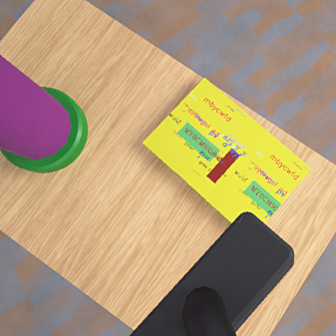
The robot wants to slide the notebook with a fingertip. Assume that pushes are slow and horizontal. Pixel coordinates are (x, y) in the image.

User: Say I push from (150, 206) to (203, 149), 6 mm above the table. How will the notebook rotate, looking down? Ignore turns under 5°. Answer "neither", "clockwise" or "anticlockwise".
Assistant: clockwise
